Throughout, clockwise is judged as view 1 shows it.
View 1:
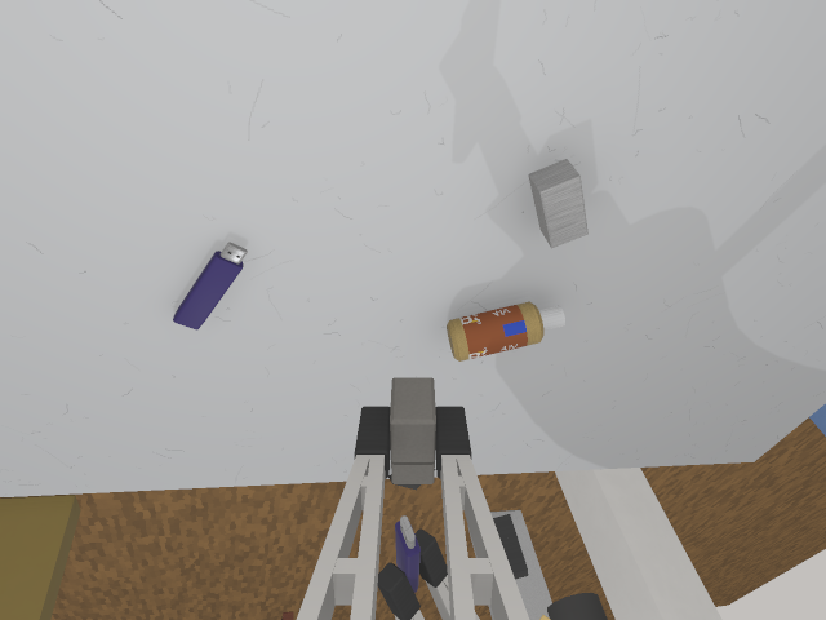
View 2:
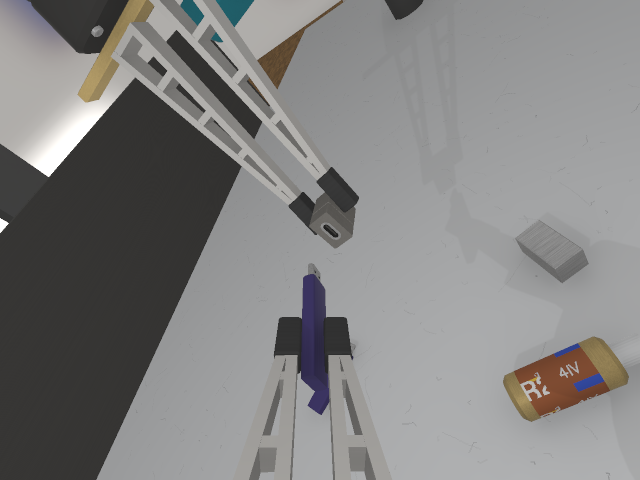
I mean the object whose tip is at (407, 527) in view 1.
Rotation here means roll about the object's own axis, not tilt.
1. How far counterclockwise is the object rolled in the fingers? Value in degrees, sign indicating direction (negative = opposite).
-25
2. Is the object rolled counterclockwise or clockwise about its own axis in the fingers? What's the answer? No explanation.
Clockwise
